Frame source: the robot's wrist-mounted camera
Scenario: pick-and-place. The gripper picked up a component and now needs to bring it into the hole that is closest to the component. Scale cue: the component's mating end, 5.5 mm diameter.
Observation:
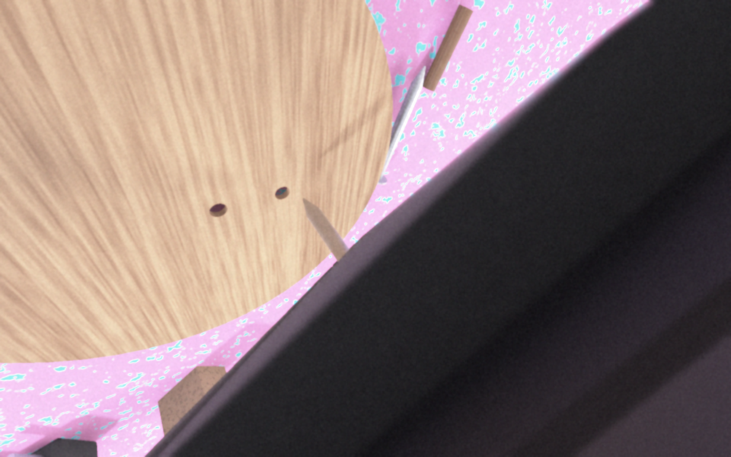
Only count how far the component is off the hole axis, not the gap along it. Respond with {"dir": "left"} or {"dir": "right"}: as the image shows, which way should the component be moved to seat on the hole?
{"dir": "left"}
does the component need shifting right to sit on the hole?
no
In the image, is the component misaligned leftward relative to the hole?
No
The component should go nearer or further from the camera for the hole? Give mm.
Further, 1.8 mm.
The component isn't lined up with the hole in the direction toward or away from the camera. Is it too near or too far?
Too near
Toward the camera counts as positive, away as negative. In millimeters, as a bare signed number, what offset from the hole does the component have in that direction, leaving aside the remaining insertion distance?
1.8
